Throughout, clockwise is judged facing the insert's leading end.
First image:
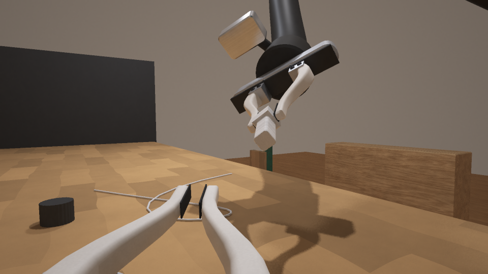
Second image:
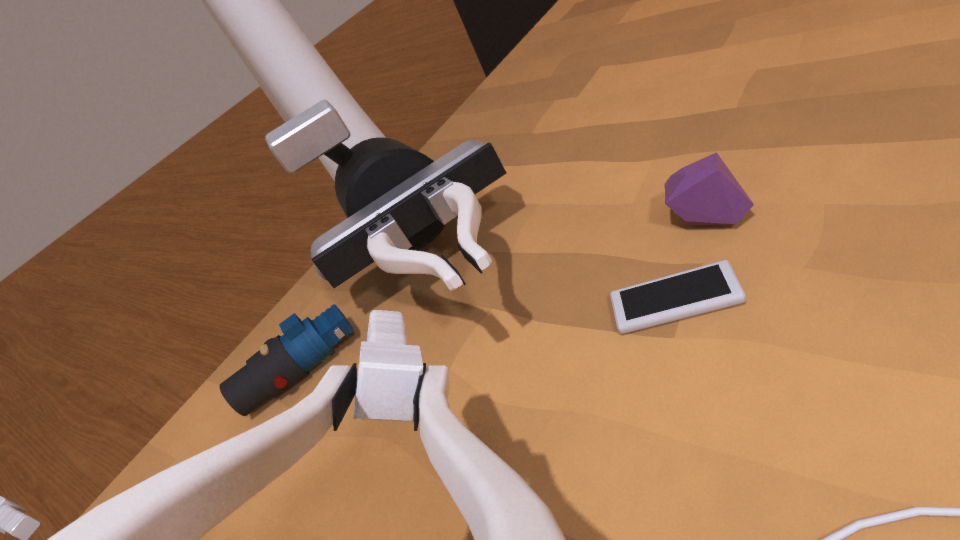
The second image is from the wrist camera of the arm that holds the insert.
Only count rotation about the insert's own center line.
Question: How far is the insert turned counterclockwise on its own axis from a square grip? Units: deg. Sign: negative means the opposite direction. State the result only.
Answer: 9

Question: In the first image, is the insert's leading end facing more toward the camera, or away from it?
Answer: toward

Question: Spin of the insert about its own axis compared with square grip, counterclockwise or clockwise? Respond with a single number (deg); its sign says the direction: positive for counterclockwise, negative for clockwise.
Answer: 9
